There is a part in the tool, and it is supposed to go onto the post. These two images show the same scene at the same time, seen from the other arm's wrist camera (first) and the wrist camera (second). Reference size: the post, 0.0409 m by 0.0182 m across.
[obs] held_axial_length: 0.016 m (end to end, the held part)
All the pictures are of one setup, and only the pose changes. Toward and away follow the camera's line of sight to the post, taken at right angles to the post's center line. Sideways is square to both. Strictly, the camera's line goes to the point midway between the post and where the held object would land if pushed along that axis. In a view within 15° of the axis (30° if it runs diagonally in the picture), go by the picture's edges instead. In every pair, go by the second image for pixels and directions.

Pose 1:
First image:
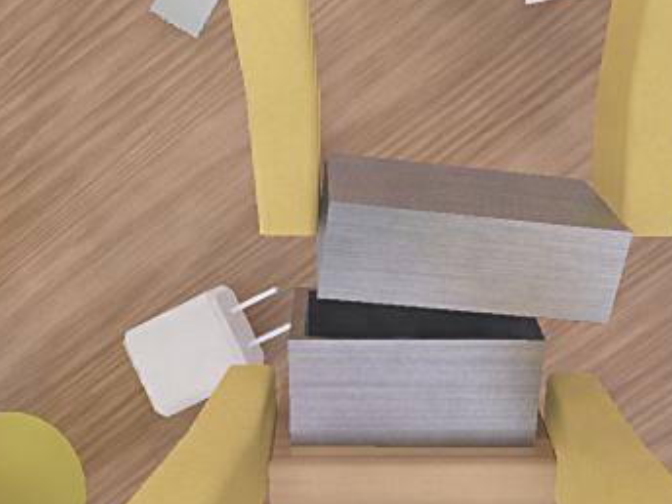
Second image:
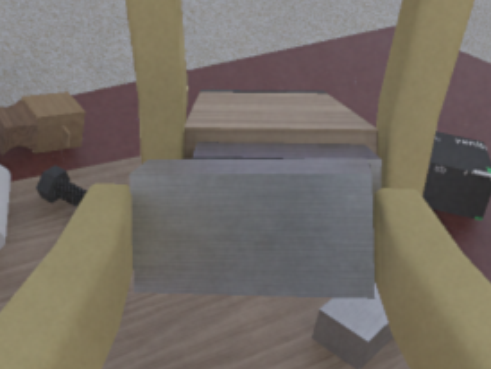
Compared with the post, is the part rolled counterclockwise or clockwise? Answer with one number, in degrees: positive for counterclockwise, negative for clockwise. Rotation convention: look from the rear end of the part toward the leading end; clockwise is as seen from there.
2
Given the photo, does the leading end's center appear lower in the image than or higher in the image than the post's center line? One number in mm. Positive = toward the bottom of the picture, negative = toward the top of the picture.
1.9
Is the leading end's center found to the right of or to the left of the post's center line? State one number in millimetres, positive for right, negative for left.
-6.6
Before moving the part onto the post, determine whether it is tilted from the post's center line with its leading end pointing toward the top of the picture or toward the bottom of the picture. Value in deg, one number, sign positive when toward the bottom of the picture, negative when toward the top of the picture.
0
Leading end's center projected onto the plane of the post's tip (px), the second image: [255, 207]
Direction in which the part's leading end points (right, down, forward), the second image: [0.16, -0.04, 0.99]

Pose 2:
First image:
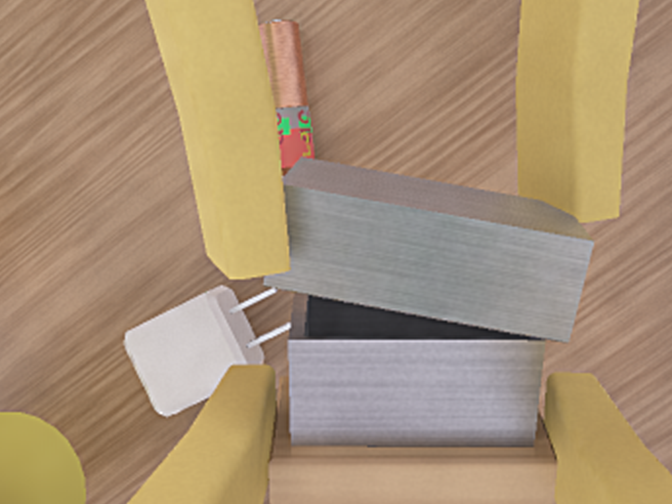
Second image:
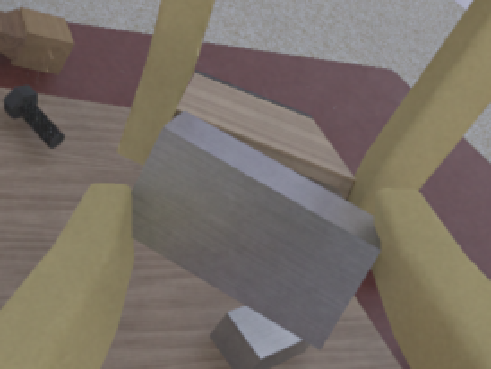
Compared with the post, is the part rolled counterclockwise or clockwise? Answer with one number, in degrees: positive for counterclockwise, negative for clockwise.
-6
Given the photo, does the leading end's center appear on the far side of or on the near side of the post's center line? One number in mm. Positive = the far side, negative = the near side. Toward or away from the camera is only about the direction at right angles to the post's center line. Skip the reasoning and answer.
-2.7
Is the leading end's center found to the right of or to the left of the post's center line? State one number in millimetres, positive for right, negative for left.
1.5
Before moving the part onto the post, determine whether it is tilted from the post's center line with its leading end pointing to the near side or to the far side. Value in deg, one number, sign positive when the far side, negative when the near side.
-3
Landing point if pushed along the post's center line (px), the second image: [254, 202]
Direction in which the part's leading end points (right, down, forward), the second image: [0.24, -0.13, 0.96]

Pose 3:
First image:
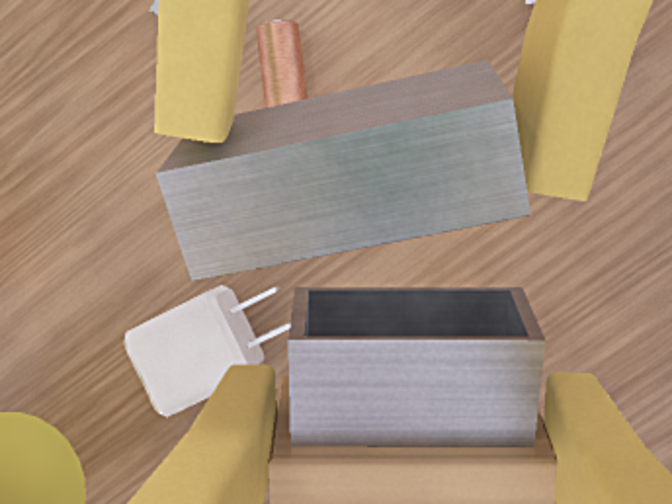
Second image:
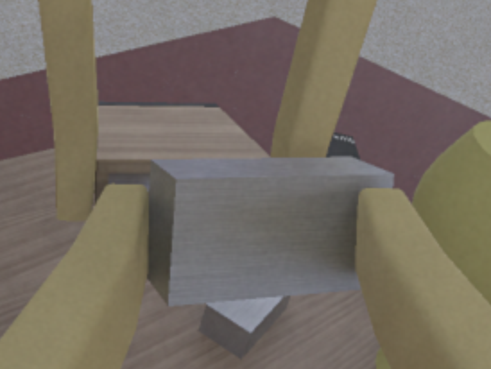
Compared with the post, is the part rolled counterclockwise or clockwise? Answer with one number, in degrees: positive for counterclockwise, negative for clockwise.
-2
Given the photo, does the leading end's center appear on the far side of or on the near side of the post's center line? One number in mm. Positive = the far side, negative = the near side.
-5.1
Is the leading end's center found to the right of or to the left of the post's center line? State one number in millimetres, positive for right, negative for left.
13.5
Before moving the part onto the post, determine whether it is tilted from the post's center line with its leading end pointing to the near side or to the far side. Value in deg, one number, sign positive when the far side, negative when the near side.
-7
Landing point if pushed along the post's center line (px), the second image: [233, 186]
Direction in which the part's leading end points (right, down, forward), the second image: [-0.35, -0.09, 0.93]

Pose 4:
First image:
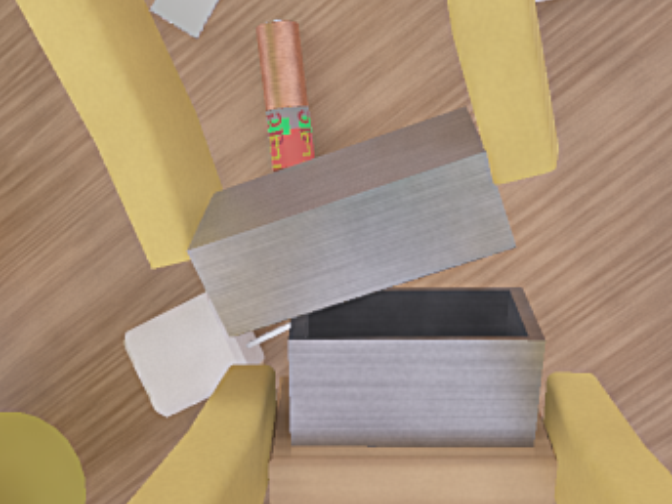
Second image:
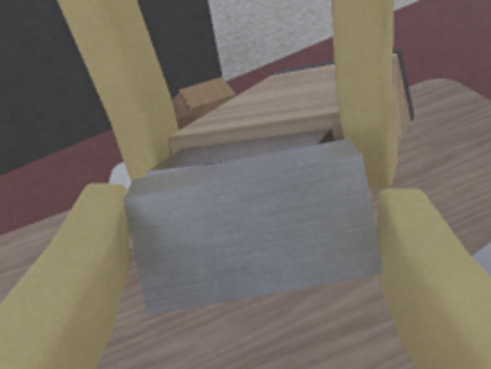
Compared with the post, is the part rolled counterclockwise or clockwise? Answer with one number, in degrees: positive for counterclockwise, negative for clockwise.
-1
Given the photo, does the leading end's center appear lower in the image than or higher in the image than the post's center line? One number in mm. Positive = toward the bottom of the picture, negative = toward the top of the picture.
-1.6
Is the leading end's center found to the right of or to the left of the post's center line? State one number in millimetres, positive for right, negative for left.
7.4
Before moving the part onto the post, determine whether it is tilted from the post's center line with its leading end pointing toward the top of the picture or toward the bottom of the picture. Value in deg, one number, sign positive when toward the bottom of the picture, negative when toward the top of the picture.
5
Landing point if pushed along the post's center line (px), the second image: [264, 197]
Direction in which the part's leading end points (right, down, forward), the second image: [0.04, -0.07, 1.00]

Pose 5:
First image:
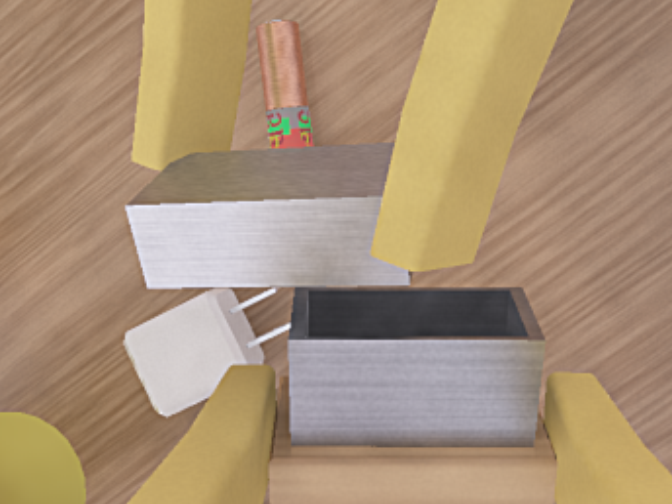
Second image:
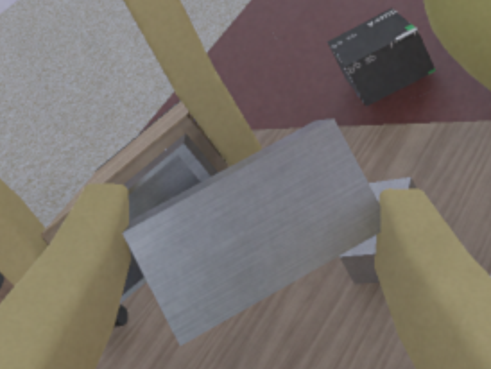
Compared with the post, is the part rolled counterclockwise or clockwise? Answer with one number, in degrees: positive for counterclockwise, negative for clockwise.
-12
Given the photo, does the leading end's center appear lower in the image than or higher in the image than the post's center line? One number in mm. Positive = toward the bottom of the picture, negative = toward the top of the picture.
-4.4
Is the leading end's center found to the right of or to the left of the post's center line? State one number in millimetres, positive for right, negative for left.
23.6
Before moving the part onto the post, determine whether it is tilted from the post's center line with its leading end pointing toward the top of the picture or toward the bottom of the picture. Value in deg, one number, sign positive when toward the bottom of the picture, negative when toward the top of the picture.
7
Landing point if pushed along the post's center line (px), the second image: [245, 214]
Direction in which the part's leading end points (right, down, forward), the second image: [-0.07, 0.11, 0.99]

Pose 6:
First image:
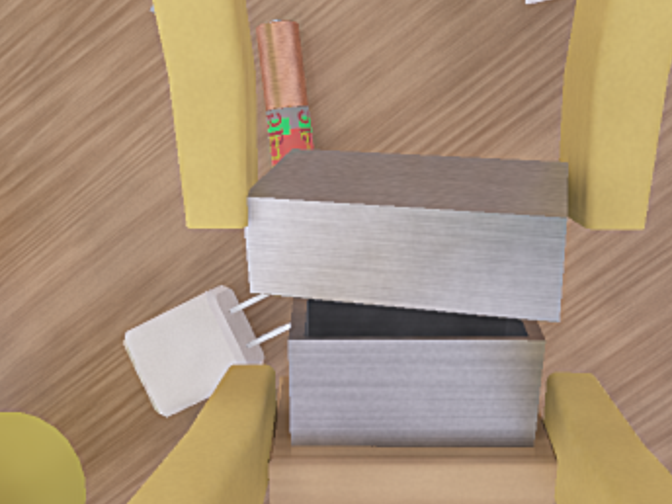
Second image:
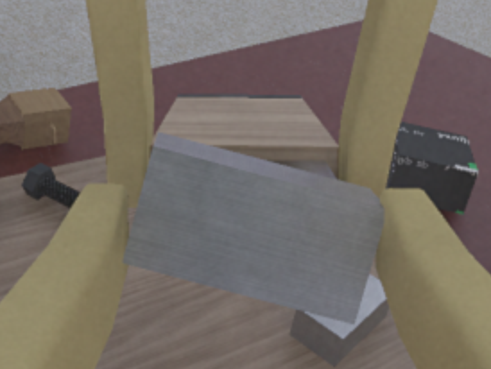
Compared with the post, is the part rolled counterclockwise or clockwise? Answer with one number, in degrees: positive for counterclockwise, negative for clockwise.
-15
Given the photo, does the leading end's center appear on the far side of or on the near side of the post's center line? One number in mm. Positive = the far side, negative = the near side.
-4.0
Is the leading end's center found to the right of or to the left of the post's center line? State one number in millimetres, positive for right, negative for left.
1.1
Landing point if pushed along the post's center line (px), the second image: [248, 200]
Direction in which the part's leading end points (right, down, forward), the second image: [0.01, -0.07, 1.00]
